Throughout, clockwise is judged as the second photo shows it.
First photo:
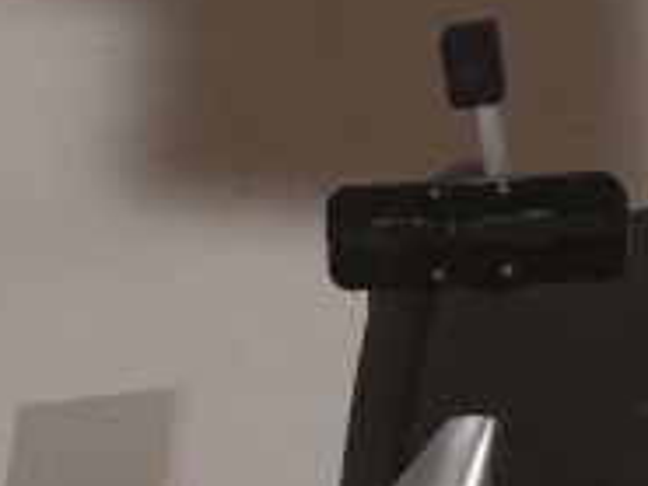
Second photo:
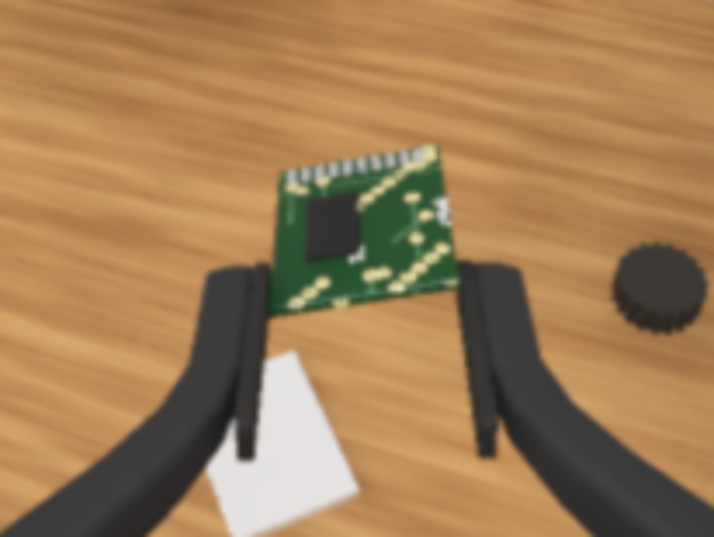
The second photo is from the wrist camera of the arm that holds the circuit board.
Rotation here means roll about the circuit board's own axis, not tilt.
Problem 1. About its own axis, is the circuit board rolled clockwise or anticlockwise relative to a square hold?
anticlockwise
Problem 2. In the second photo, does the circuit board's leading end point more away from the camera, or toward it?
away
